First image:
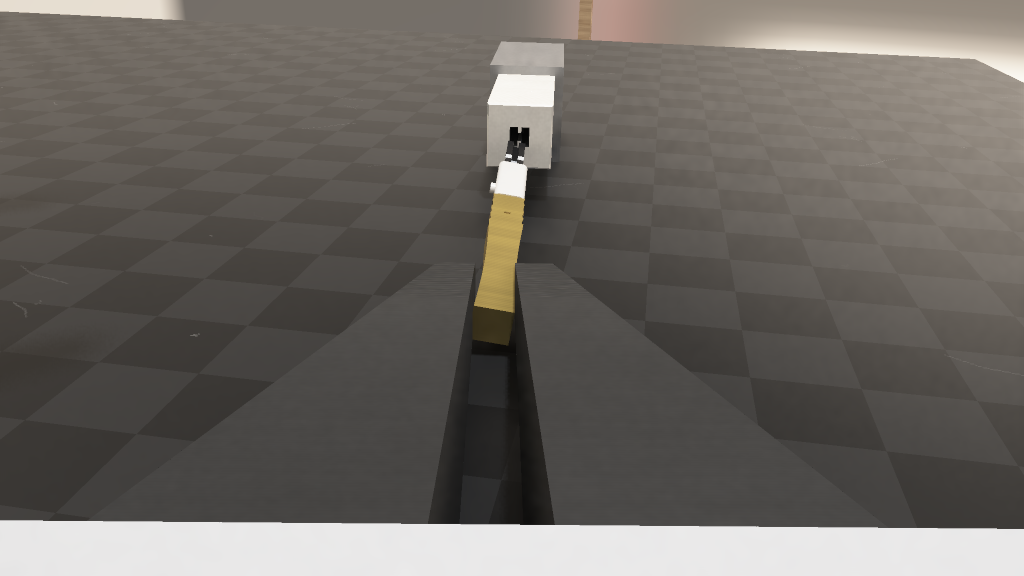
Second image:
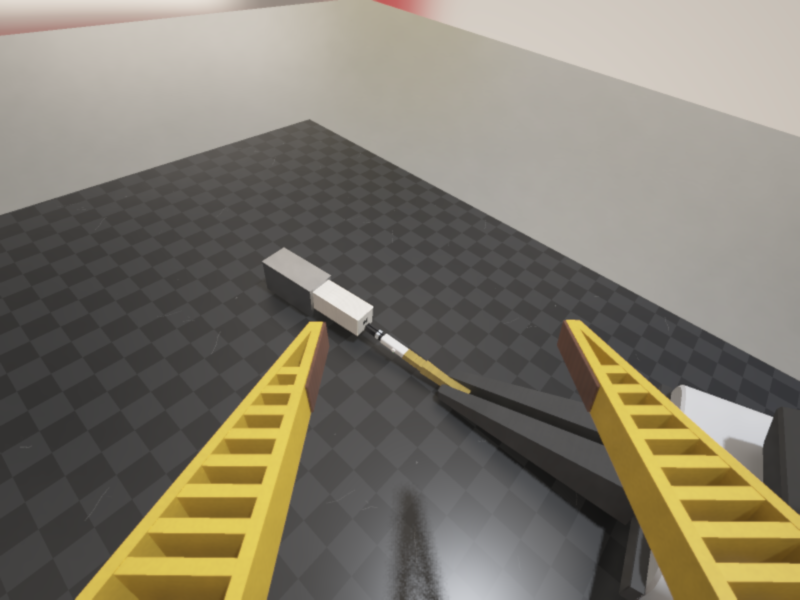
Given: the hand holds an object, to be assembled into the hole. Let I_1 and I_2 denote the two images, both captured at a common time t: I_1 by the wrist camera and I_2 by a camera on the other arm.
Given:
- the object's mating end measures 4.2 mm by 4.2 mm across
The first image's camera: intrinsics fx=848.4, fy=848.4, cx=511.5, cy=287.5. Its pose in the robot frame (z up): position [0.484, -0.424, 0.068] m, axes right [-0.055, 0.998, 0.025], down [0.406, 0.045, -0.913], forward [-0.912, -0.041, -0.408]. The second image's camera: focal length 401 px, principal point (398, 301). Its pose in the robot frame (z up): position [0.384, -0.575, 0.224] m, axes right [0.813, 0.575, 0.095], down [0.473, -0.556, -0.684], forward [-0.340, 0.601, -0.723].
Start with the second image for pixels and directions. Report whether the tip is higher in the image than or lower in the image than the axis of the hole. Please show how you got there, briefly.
Tip at (366, 325), hole at (365, 321)
Gap along the axis ≈ 1.5 mm
Pushed straight in, it lands at (364, 324)
Its miss has a component of 3.3 px down in the image
Scale that way ≈ 1.49 px/mm
Offset = 3.3 / 1.49 = 2.2 mm
Answer: Lower
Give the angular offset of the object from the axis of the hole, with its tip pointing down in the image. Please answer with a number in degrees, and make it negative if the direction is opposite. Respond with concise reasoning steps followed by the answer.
Tip at (366, 325)
50 mm back along its center line: (426, 368)
If it were straight, that would be at (428, 364)
The difference has a component of 4.2 px down in the image
At about 1.57 px/mm, that's 4.2 / 1.57 = 2.7 mm
Its tail end leans asin(2.7 / 50) = 3° that way, so its tip points up in the image
Answer: -3
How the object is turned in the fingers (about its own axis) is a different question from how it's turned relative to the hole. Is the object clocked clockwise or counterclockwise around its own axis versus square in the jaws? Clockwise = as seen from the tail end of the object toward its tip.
Clockwise
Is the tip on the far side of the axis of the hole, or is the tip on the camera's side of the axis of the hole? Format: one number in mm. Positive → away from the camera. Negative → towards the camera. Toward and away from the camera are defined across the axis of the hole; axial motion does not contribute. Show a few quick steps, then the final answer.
The second image: tip at (366, 325), hole at (365, 321)
The first image: tip at (515, 149), hole at (519, 136)
Let g be the gap along the axis, d the offset away from the second image's camera, and s the offset downward in the second image
s ≈ 2.2 mm
In the second image it looks 2.1 mm out along the axis: 0.92 g + 0.38 d = 2.1
In the first image it looks -0.4 mm across the axis (right is positive): 0.69 d - 0.73 s = -0.4
Solving: g = 1.6 mm, d = 1.7 mm
Answer: +1.7
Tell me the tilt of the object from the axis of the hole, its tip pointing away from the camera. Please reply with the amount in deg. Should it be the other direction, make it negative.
-5
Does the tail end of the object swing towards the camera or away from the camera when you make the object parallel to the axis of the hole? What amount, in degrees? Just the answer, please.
5 deg towards
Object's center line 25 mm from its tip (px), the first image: (509, 190)
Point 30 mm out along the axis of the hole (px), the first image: (512, 171)
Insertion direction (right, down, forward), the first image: [0.06, -0.41, 0.91]
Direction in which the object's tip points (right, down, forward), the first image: [0.05, -0.50, 0.87]
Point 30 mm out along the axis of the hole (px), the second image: (401, 344)
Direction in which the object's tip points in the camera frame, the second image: [-0.80, -0.54, 0.26]
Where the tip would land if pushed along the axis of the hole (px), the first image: (515, 147)
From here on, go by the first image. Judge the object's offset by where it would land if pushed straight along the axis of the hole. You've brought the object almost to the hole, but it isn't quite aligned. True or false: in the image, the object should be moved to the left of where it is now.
False
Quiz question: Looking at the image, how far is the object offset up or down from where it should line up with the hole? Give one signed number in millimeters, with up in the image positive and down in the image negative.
-2.7 mm
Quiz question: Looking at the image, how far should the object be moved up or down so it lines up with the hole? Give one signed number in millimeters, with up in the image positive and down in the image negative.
+2.7 mm
